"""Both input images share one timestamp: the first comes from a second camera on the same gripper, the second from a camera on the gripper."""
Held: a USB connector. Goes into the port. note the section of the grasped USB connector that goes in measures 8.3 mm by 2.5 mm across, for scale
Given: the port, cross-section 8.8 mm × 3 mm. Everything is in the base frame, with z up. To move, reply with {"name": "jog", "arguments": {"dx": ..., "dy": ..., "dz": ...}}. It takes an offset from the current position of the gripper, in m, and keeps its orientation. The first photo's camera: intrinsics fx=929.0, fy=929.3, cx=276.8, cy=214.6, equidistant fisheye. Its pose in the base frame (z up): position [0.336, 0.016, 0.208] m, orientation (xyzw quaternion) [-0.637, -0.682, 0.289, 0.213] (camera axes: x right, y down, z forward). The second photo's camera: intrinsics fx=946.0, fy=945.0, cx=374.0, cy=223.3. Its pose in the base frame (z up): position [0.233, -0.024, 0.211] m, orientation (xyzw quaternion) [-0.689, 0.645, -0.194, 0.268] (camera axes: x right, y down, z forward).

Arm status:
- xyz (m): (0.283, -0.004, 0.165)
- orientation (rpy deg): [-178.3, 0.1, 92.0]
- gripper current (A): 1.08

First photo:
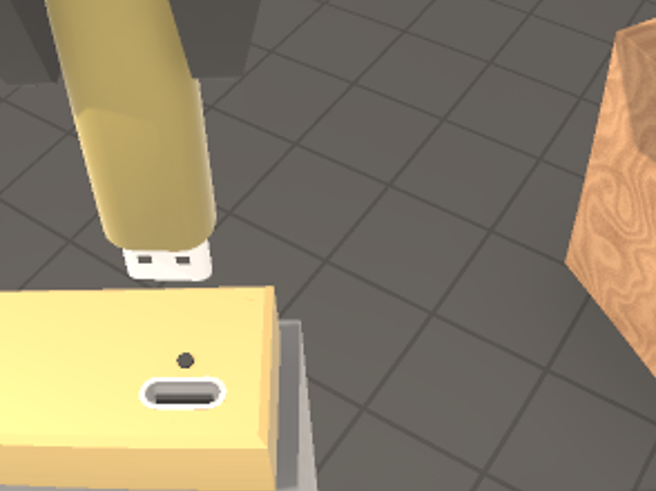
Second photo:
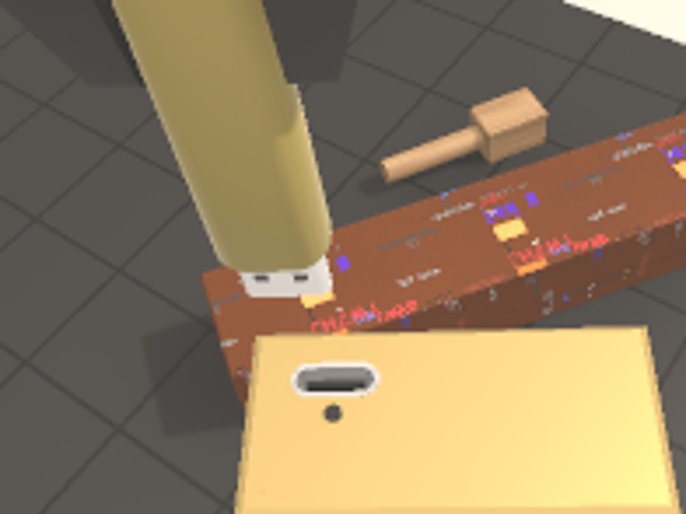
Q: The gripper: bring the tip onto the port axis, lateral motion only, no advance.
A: {"name": "jog", "arguments": {"dx": 0.002, "dy": -0.002, "dz": 0.000}}
